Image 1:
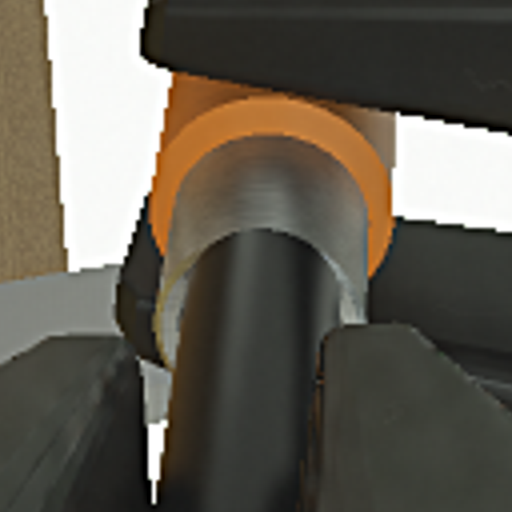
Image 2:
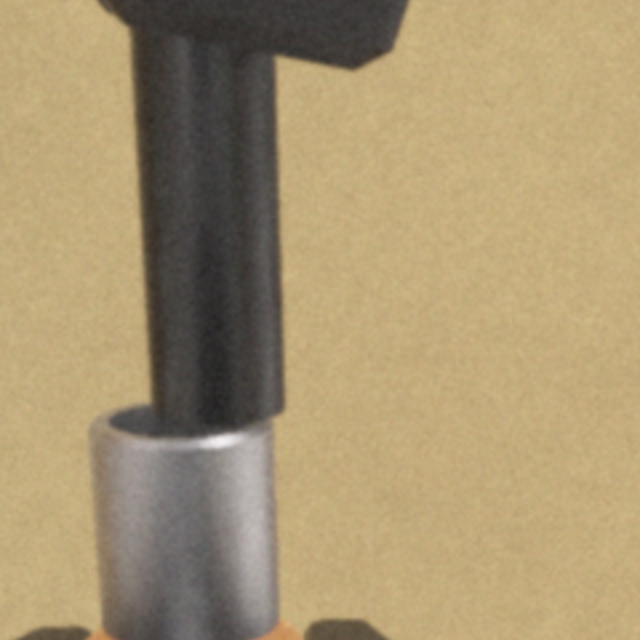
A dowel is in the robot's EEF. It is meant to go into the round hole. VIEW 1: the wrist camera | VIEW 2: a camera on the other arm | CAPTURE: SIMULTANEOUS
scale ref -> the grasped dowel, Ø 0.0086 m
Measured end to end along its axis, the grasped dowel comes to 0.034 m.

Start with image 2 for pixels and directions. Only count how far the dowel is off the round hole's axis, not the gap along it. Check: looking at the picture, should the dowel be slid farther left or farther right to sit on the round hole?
Farther left

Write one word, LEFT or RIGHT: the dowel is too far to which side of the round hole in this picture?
RIGHT
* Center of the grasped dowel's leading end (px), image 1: (263, 298)
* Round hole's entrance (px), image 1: (260, 331)
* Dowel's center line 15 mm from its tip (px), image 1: (249, 435)
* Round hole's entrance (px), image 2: (180, 419)
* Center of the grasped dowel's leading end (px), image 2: (218, 408)
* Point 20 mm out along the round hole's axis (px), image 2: (163, 85)
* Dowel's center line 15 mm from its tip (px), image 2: (207, 162)
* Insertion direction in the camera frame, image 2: [0.01, 0.91, 0.41]
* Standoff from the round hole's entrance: 0.6 mm
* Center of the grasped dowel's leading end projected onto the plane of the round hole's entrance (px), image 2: (219, 418)
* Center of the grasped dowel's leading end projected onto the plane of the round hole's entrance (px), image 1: (263, 293)
